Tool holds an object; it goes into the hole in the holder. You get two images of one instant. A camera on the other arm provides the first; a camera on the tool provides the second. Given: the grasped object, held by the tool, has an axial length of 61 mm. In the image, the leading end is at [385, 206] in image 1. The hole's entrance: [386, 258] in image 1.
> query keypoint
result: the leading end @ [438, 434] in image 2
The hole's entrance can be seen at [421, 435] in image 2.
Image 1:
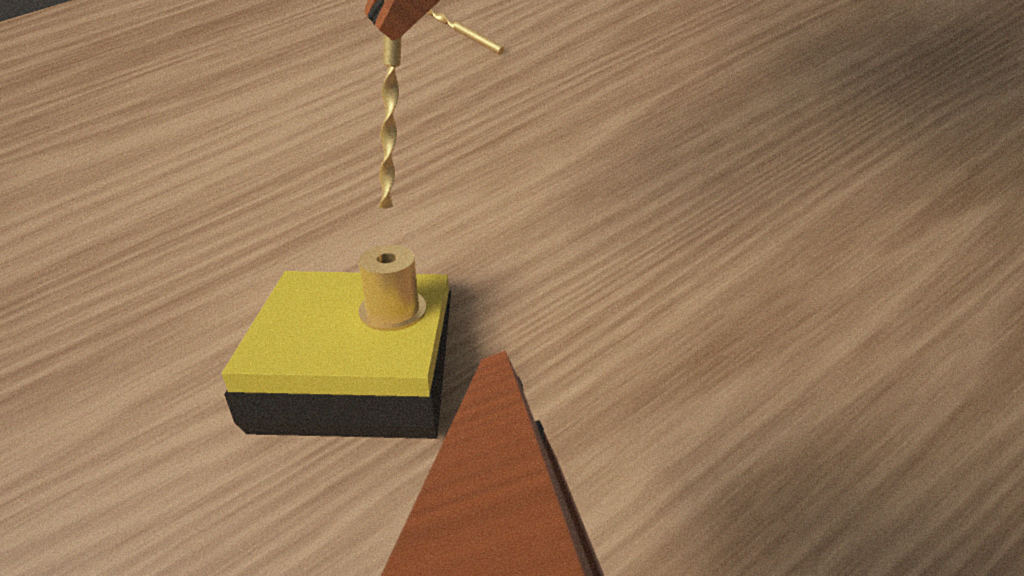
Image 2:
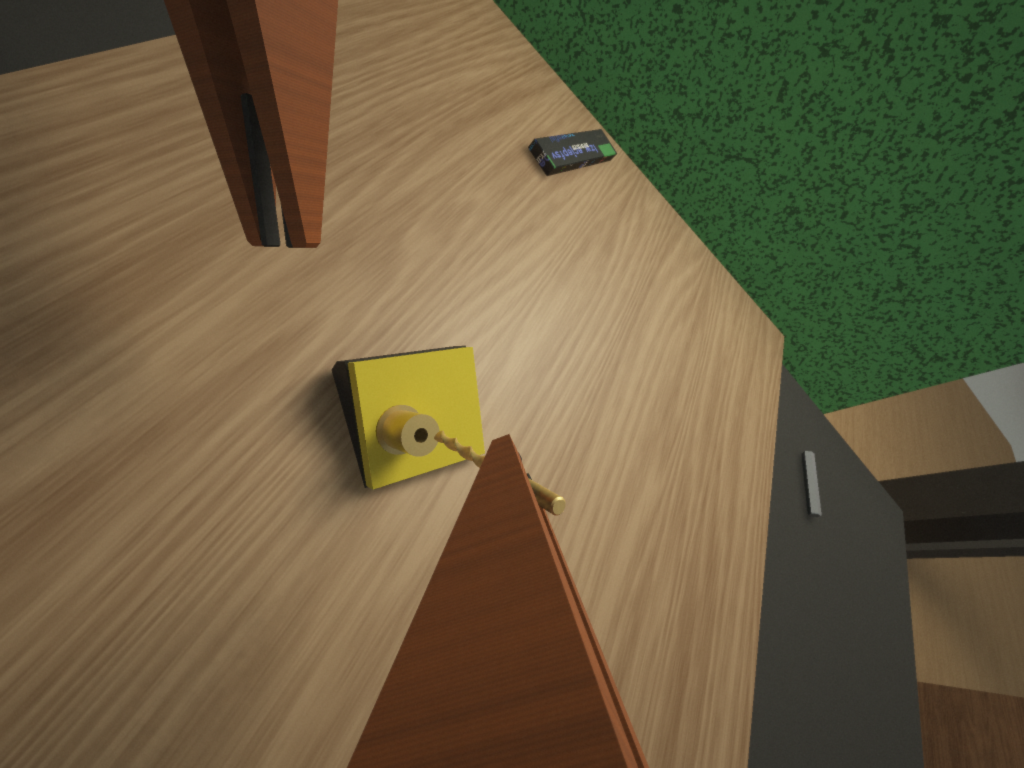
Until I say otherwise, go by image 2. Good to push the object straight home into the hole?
Not yet. Swing the object's tail end 7 degrees up in the image and 5 degrees away from the camera, pivoting on its leading end. Move the object 1.7 mm down in the image and 3.1 mm away from the camera. Then guide it straight in.
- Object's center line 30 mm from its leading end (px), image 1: [390, 81]
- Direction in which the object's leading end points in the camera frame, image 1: [-0.14, 0.86, 0.49]
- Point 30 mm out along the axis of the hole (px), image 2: [468, 448]
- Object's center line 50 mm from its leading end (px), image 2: [528, 488]
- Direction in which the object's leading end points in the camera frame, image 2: [-0.53, -0.13, 0.84]
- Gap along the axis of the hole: 16.6 mm
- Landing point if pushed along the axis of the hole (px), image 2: [414, 428]
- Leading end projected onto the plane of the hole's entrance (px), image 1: [392, 264]
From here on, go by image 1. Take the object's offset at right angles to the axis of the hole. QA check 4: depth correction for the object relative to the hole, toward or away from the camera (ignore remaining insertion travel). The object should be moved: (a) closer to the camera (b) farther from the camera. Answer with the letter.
b
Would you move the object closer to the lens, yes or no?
No
